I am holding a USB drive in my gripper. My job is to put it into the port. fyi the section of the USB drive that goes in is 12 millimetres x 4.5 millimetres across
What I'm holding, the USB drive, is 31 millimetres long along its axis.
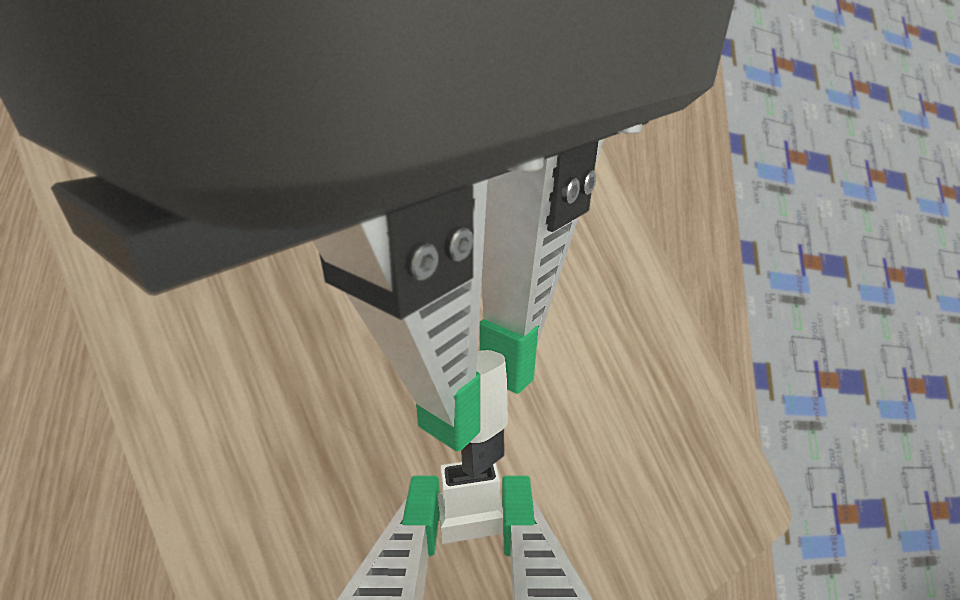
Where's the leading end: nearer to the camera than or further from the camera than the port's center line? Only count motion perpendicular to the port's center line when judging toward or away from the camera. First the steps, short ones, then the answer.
Leading end at [483, 463], port at [469, 473]
Gap along the axis ≈ 6.3 mm
Pushed straight in, it lands at [483, 478]
Its miss has a component of 5.7 px nearer to the camera
Scale that way ≈ 3.06 px/mm
Offset = 5.7 / 3.06 = 1.9 mm
Answer: Nearer
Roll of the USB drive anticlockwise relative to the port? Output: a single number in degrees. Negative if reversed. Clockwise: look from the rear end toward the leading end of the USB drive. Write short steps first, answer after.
Across its leading end, its midline runs from [467, 475] to [499, 452]
Matched to the port, that would run from [462, 467] to [505, 460]
So it's rolled about 34° anticlockwise
Answer: 34
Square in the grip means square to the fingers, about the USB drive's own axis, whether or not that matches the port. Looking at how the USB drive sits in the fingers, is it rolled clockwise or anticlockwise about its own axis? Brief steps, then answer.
Across its leading end, its midline runs from [467, 475] to [499, 452]
Square in the fingers, that would run from [469, 476] to [497, 451]
So it's rolled about 7° clockwise
Answer: Clockwise
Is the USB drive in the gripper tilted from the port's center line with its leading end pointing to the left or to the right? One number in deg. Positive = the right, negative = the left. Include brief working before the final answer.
Leading end at [483, 463]
30 mm back along its center line: [479, 366]
If it were straight, that would be at [484, 378]
The difference has a component of 5.6 px to the left
At about 4.15 px/mm, that's 5.6 / 4.15 = 1.3 mm
Its rear end leans asin(1.3 / 30) = 2° that way, so its leading end points to the right
Answer: 2
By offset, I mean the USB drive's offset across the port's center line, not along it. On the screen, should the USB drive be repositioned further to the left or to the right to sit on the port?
It should be repositioned further to the left.
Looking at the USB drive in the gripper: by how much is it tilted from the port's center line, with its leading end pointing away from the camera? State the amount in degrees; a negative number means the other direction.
-10
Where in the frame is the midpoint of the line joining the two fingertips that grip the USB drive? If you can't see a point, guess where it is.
[479, 401]
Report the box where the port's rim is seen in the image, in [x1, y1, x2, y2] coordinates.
[447, 463, 492, 483]
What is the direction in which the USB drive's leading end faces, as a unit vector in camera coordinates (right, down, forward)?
[0.04, 0.93, 0.36]
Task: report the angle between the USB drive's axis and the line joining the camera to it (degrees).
49 degrees
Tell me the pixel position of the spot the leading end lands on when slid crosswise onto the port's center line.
[469, 457]
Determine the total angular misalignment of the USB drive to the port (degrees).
10 degrees
